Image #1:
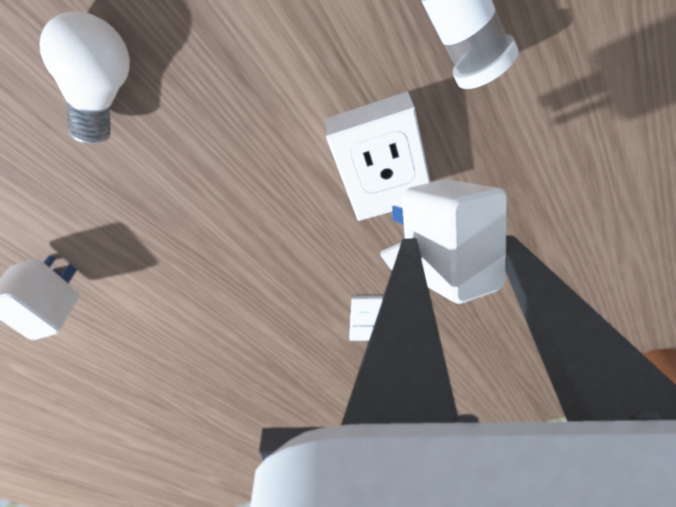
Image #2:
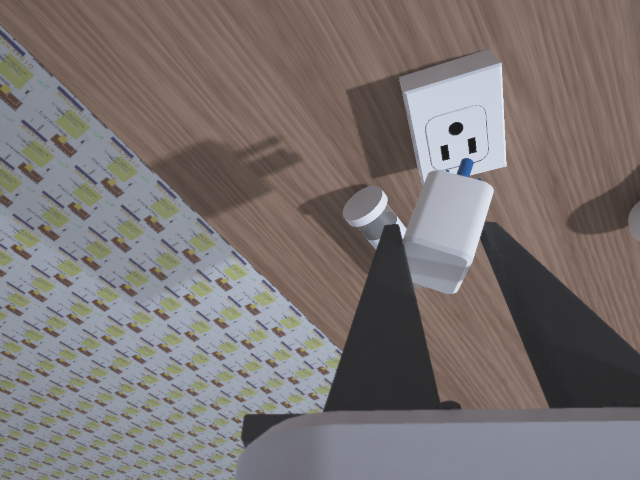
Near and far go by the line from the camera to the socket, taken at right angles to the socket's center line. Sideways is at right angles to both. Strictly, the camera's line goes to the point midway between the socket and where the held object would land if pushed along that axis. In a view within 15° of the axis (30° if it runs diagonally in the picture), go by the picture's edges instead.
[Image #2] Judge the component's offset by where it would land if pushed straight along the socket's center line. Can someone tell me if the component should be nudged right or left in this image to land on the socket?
It should be nudged right.

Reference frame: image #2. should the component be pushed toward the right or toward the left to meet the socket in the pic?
toward the right

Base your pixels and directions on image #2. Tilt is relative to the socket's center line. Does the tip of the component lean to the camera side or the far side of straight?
It leans to the camera side, by 9°.

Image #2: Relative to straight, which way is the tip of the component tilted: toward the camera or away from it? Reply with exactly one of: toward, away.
toward

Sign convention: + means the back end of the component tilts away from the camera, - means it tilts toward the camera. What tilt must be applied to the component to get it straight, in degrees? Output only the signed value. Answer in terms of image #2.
-9

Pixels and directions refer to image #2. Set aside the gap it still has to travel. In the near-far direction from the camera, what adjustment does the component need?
Move it farther from the camera.

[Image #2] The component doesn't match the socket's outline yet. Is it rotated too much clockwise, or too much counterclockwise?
It's rotated too much clockwise.

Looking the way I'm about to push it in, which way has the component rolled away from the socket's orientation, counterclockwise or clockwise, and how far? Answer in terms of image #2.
Clockwise, 16°.

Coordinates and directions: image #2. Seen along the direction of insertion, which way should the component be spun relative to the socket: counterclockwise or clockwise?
It should be spun counterclockwise.

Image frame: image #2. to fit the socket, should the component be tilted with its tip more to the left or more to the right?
left

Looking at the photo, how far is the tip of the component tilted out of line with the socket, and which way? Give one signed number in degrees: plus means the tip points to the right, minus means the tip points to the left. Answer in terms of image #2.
32°
